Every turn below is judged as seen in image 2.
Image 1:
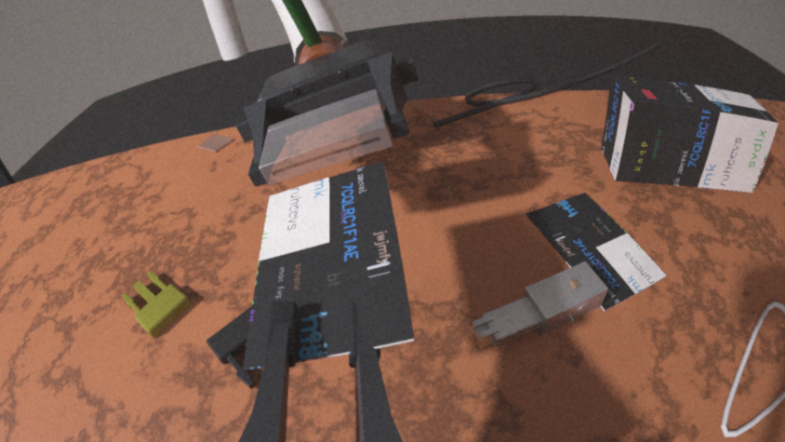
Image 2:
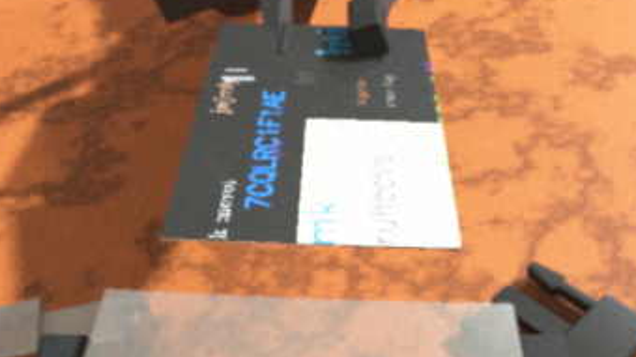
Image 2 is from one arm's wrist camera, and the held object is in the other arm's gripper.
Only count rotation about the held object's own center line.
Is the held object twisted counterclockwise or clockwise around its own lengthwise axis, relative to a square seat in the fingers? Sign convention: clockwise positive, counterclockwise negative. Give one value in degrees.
21.9
